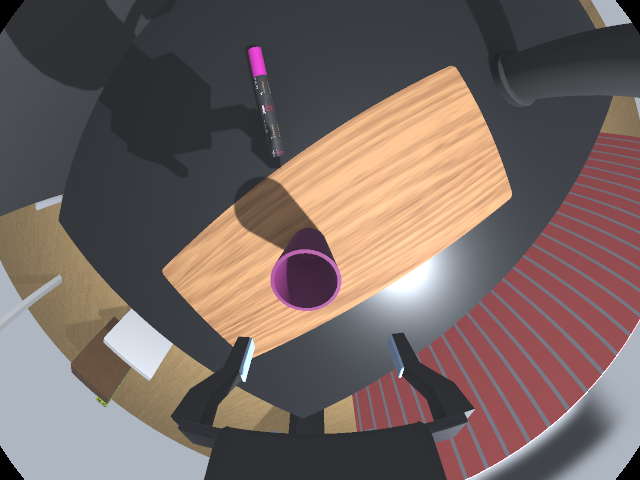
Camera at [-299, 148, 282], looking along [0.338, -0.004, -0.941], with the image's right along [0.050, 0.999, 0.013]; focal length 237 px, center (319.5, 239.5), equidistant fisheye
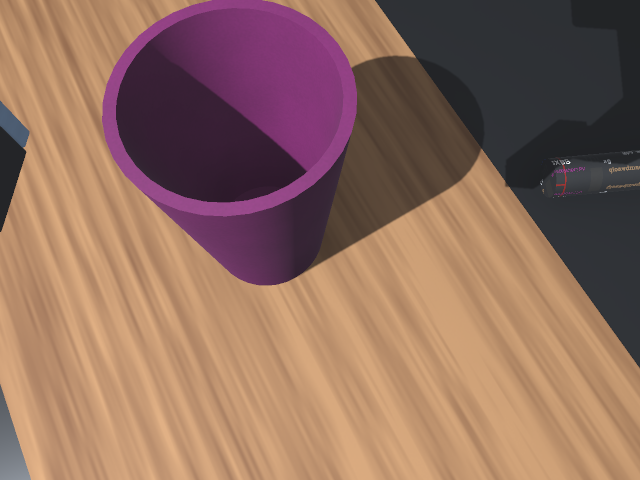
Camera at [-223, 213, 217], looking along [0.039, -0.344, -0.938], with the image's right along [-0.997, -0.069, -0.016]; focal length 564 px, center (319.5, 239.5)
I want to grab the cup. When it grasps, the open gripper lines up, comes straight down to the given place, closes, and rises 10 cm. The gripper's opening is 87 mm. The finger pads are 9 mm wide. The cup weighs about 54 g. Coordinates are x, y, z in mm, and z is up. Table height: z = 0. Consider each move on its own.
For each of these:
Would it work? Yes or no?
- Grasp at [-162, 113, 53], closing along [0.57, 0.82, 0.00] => No
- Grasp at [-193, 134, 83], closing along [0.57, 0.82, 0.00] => Yes
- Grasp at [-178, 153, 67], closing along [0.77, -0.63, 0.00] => No
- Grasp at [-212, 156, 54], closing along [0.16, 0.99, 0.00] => No
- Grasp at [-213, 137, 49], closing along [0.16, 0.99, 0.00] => No
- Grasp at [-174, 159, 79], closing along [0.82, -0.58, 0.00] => No
